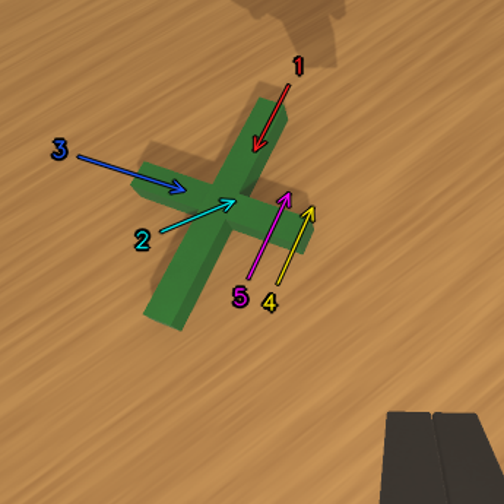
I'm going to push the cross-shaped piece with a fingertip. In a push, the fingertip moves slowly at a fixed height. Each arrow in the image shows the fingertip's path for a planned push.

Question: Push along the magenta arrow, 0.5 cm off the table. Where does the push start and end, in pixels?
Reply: From [248, 278] to [288, 193]

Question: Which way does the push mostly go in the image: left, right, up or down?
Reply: up

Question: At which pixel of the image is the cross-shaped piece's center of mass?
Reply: [222, 207]

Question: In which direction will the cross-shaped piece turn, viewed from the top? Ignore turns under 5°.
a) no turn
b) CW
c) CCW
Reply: c
